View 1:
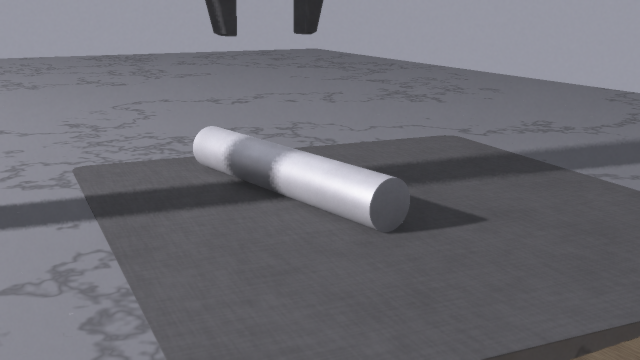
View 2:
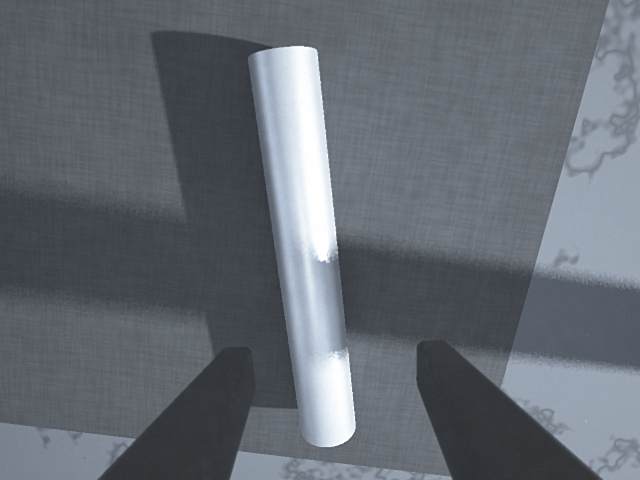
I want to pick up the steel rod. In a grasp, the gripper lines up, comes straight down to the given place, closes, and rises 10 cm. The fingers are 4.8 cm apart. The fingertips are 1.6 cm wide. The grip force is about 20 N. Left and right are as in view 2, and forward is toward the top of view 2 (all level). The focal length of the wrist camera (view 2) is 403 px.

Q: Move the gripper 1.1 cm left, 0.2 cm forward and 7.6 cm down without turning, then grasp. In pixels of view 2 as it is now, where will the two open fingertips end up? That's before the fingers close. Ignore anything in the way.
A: (258, 275) and (359, 271)

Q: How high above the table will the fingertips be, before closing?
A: 2.6 cm

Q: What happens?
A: It slips out of the fingers as they lift.
